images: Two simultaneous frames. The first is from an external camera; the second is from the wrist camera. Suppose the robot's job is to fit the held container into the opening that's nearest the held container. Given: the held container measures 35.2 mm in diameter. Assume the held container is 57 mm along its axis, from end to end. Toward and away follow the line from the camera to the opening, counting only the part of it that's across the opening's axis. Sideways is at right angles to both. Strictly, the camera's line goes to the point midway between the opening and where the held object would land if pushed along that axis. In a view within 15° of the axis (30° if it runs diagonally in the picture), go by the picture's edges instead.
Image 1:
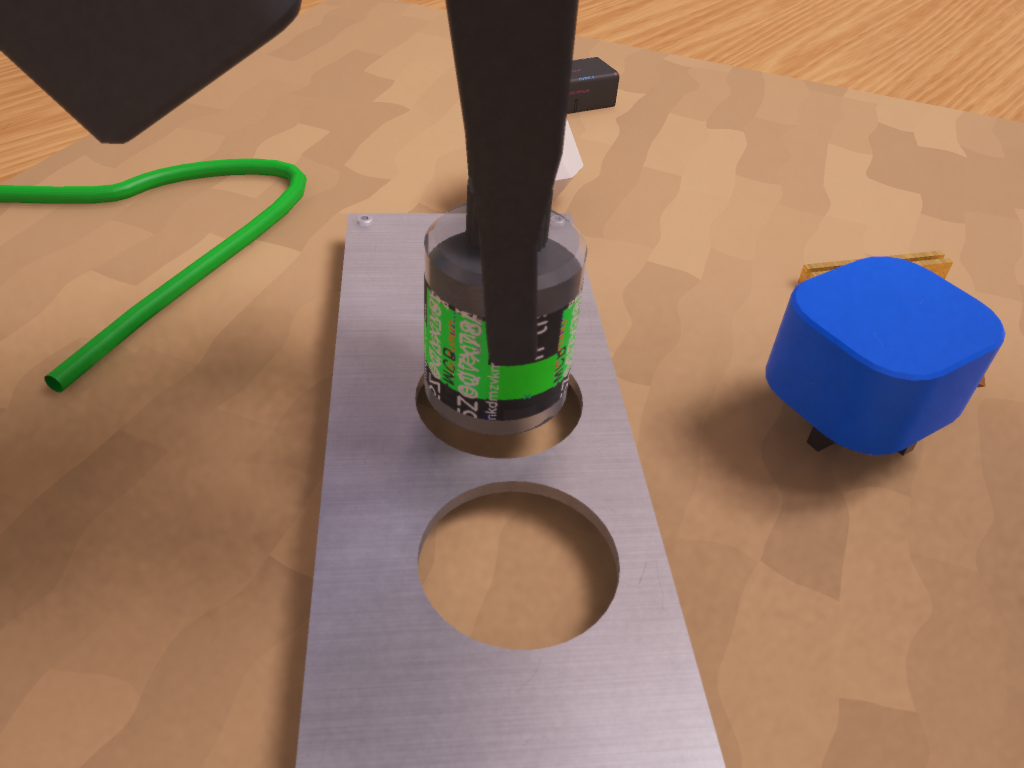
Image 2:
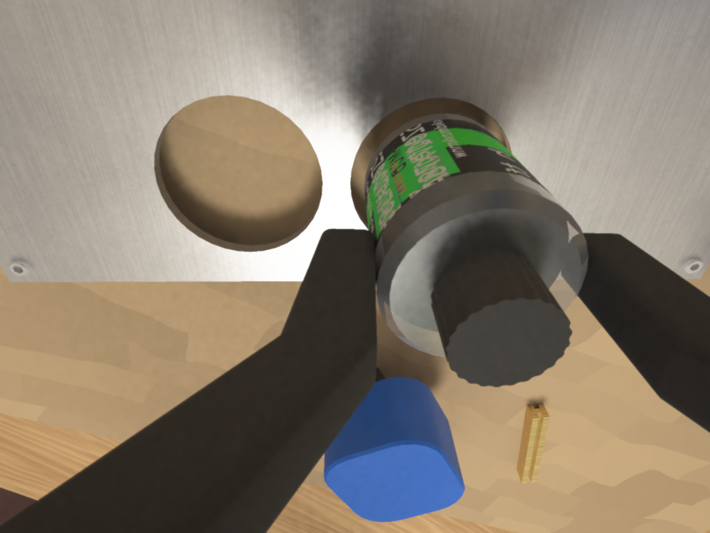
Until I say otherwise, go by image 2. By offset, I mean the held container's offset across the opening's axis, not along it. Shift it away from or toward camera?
Away
